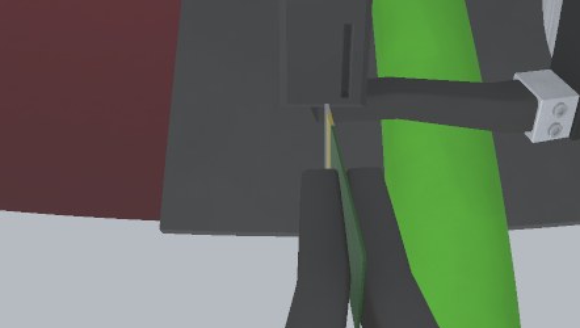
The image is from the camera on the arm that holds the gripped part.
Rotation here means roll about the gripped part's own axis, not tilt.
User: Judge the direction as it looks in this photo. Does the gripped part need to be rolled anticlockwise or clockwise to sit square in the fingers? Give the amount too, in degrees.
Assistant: Clockwise, 2 degrees
